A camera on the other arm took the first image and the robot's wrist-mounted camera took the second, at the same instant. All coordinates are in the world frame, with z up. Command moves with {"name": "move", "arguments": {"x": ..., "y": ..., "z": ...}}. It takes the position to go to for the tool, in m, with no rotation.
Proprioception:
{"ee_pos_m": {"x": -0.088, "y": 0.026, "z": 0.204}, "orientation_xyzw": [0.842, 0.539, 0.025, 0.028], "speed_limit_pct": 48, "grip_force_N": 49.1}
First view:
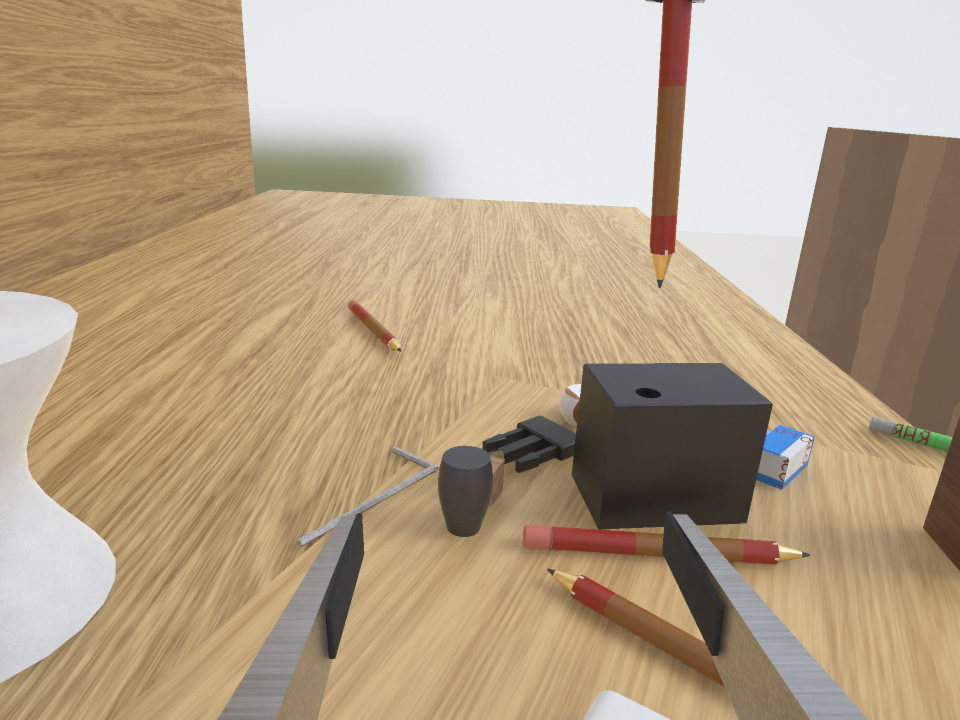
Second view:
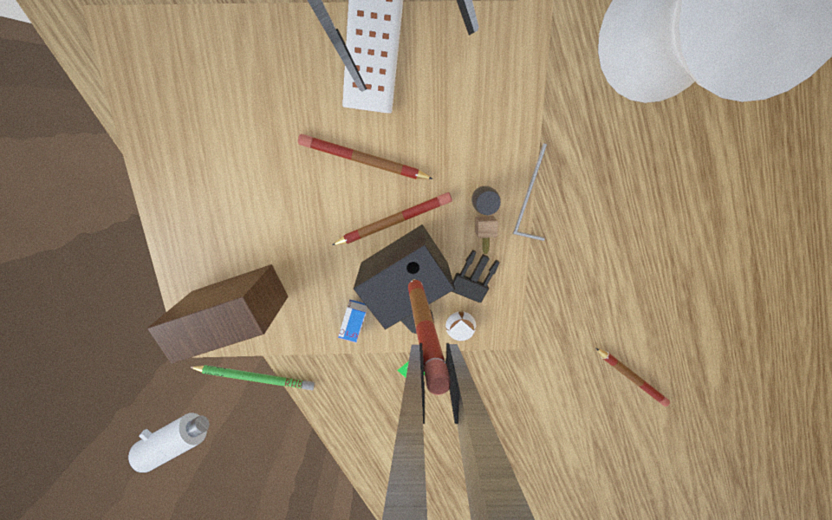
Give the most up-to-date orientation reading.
[0.842, 0.539, 0.025, 0.028]

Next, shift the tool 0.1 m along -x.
{"name": "move", "arguments": {"x": -0.188, "y": 0.026, "z": 0.204}}
